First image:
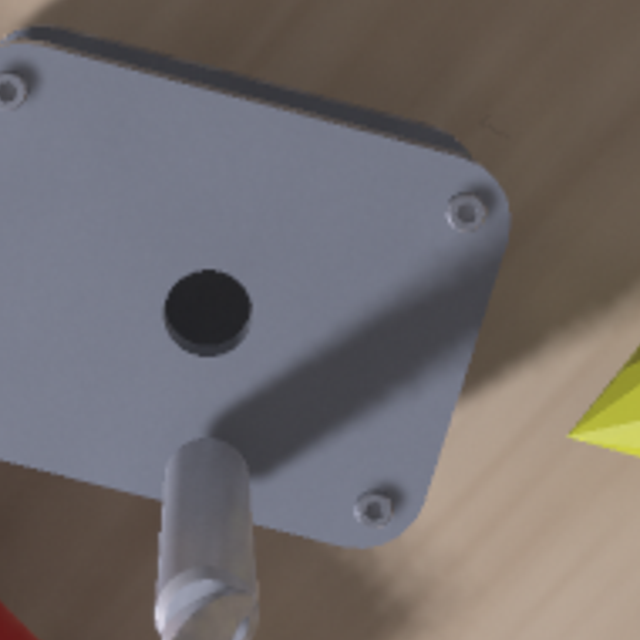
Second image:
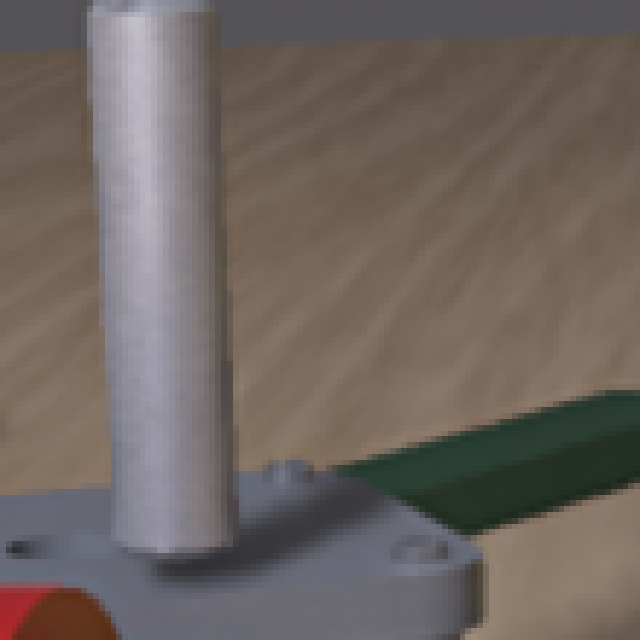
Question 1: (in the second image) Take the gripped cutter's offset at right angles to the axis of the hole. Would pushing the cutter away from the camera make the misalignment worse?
No

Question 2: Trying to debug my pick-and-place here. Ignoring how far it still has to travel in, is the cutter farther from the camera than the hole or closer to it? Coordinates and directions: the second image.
Closer

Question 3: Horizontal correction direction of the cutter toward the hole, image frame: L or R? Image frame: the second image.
L

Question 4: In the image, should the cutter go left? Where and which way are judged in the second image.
Yes

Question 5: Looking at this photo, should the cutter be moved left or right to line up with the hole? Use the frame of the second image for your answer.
It should be moved left.
